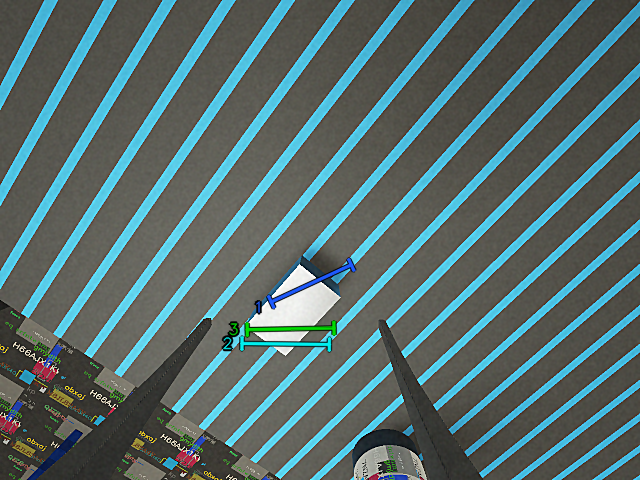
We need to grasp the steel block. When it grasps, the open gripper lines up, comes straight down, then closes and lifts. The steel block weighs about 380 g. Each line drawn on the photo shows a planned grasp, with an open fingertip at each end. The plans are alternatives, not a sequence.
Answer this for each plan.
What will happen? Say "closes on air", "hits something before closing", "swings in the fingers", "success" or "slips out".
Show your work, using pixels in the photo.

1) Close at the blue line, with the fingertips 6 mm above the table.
Open fingertips: (271, 301) and (351, 264)
Way in: a finger hits the steel block at (266, 310).
Answer: hits something before closing

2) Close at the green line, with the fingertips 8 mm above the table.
Open fingertips: (247, 329) and (333, 327)
Way in: clear.
The fingers overlap it by 15 mm from their tips.
They meet a corner or a slope.
That's too steep for friction to hold.
Answer: slips out
